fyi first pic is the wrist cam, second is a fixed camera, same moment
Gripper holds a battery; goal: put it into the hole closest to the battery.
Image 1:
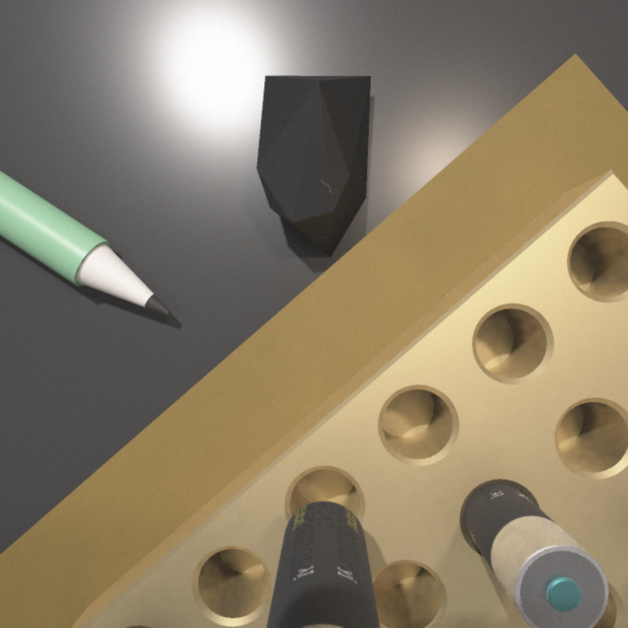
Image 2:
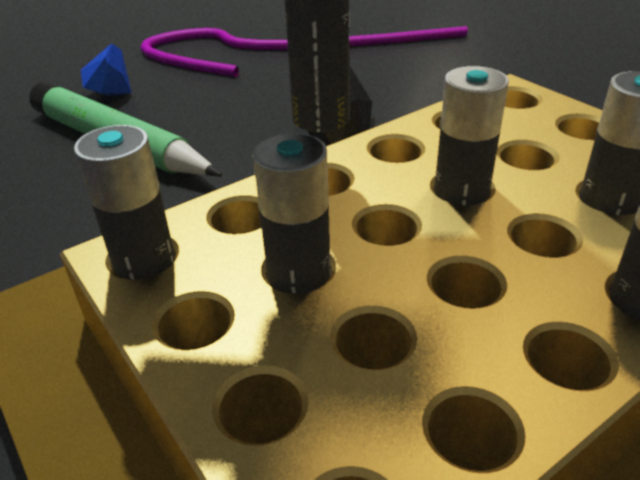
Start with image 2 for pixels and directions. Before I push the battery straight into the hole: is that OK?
Yes. It's lined up and straight, so guide it straight in.
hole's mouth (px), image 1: (324, 506)
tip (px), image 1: (324, 540)
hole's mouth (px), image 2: (323, 178)
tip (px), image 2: (321, 119)
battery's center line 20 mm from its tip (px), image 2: (319, 58)
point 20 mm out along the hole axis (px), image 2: (321, 125)
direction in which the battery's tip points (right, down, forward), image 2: [0.03, 0.78, 0.62]
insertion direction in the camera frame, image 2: [0.03, 0.78, 0.62]
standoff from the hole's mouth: 0.0224 m
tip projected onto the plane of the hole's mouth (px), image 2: (323, 178)
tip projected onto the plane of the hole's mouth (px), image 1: (324, 506)
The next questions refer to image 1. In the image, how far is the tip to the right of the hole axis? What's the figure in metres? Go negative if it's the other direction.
0.0000
